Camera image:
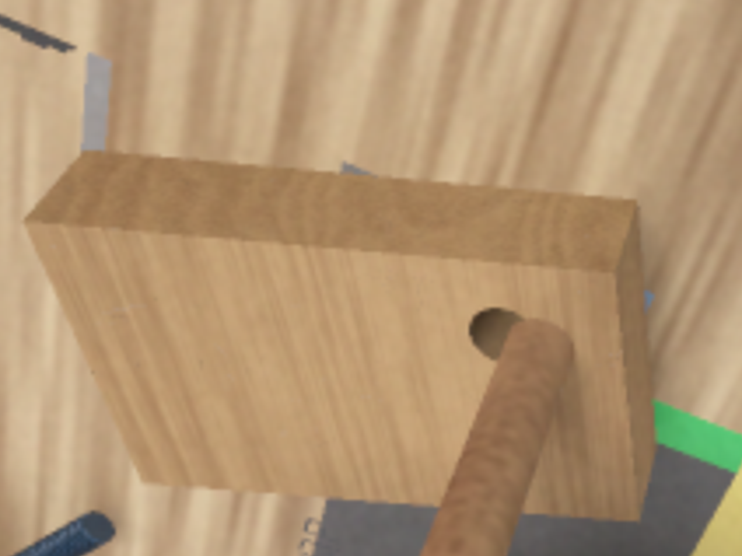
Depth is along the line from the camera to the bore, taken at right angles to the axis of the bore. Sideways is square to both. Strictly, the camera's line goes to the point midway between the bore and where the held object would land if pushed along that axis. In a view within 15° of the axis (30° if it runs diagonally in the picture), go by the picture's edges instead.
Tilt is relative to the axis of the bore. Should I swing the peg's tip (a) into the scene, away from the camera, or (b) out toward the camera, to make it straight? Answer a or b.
a

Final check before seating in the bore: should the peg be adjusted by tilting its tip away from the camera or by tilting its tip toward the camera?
It should be adjusted by tilting its tip 2° away from the camera.

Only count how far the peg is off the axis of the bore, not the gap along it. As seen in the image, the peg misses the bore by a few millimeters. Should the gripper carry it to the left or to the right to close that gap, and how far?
To the left, 5 mm

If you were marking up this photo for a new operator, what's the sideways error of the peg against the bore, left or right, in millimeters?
Right, 5 mm
